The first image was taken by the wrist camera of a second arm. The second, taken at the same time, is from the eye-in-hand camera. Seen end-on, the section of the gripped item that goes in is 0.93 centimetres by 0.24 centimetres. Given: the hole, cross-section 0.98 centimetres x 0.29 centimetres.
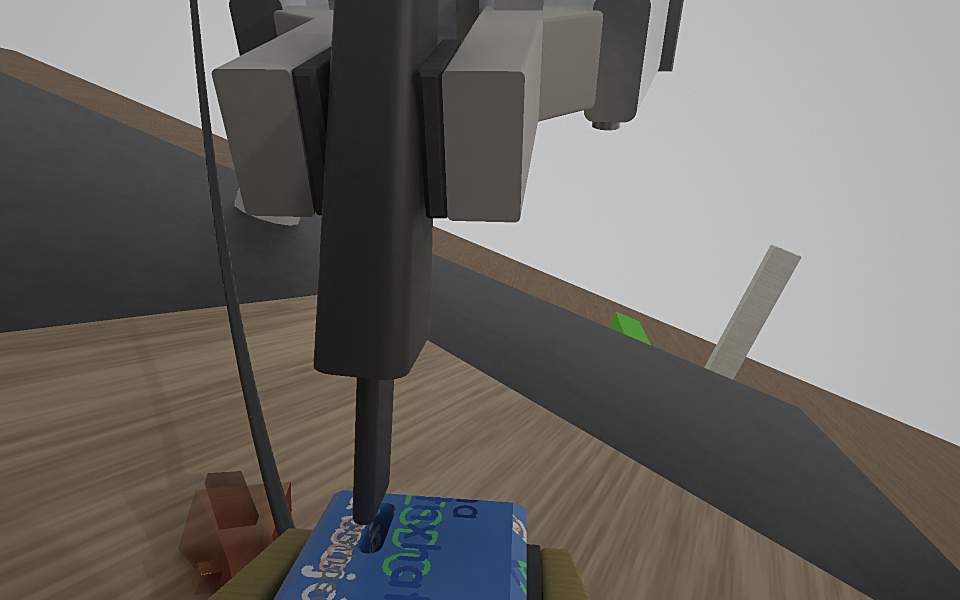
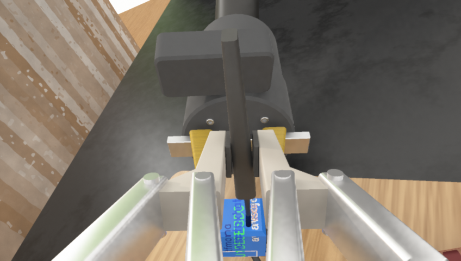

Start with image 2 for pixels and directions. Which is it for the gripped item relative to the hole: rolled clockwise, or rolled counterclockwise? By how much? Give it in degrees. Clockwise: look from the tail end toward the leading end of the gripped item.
0.0°

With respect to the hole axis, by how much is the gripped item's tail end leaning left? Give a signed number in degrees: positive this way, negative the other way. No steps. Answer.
+2.6

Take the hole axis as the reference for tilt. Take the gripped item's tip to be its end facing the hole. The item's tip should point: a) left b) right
a

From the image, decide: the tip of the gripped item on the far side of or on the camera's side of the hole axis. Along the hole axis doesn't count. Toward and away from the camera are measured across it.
Far side

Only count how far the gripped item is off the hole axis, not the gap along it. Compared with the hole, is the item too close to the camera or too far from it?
Too far
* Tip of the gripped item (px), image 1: (371, 501)
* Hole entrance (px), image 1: (377, 526)
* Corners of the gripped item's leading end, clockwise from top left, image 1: (371, 479), (390, 481), (371, 525), (350, 523)
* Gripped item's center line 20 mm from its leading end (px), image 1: (378, 333)
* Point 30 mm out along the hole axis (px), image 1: (375, 281)
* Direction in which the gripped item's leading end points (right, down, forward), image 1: [-0.08, 0.97, 0.24]
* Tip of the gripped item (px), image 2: (248, 208)
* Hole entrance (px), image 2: (248, 218)
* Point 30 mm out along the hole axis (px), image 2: (247, 178)
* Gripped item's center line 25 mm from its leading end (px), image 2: (244, 174)
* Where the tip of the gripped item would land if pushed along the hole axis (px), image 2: (248, 214)
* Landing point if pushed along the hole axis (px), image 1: (372, 539)

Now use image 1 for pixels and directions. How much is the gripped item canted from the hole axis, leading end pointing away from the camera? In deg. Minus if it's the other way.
+0.6

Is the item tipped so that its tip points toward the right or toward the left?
Its tip points toward the left.

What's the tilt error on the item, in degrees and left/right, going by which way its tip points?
2.6° left

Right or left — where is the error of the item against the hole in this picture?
Left

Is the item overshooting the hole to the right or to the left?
left
